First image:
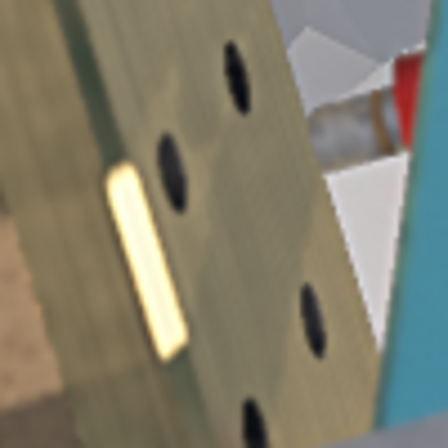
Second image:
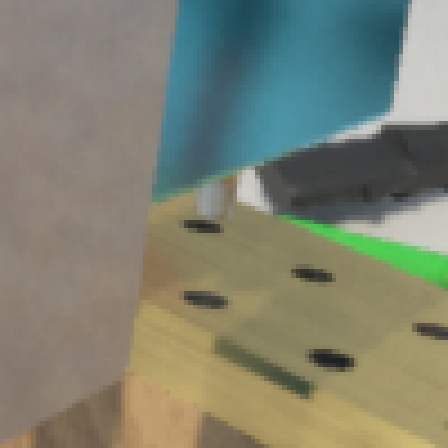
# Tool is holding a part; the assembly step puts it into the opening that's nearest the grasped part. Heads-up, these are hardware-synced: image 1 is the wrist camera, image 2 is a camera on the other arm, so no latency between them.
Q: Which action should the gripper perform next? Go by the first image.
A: Move the part 0.6 mm toward the top of the picture and 0.9 mm to the far side. Then push it straight in.
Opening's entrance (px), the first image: (173, 173)
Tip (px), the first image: (320, 141)
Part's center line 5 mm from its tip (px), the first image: (395, 119)
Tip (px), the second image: (214, 212)
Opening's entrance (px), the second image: (205, 299)
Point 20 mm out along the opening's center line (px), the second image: (232, 120)
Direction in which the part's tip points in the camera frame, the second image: [-0.12, 0.86, 0.50]
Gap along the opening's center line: 10.0 mm
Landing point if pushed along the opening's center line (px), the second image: (200, 301)
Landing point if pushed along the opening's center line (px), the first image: (170, 183)
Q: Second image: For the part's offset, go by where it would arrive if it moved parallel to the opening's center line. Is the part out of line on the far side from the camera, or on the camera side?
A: On the camera side, 1.0 mm.
